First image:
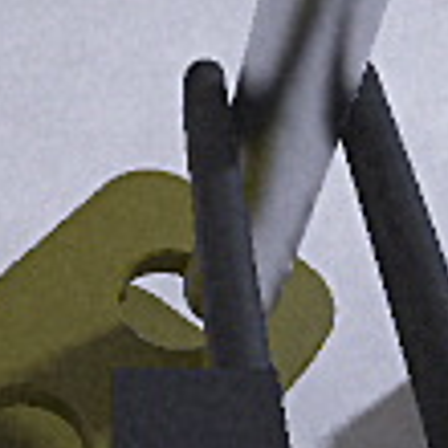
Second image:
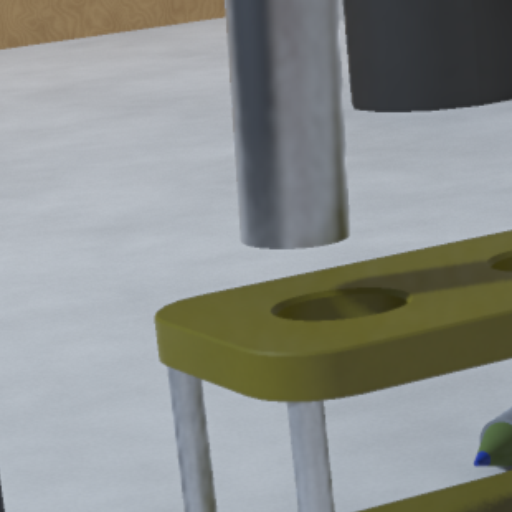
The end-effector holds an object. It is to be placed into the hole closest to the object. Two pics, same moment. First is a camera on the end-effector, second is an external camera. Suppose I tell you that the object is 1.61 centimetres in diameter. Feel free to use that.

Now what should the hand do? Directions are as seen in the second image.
Swing the object's rear end 2.5° left, pivoting on its tip. Shift the object 5.7 mm right and 6.2 mm to the near side. Then push it straight in.
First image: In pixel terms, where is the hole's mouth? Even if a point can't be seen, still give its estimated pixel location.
[174, 298]
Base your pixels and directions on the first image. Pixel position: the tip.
[231, 291]
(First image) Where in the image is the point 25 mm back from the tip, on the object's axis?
[259, 204]
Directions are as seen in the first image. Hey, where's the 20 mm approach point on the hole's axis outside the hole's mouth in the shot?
[197, 234]
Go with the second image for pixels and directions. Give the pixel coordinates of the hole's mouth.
[341, 303]
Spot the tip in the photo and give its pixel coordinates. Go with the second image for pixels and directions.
[295, 237]
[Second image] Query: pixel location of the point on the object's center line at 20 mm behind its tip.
[287, 100]
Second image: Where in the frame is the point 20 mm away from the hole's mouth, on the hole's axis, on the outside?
[327, 166]
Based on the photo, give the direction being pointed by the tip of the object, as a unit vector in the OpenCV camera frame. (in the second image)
[0.05, 0.95, 0.31]
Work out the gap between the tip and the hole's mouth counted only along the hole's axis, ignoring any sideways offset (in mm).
9.2
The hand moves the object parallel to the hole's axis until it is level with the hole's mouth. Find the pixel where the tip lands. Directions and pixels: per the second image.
[301, 298]
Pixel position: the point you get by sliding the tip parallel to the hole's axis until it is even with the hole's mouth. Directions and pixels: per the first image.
[219, 318]
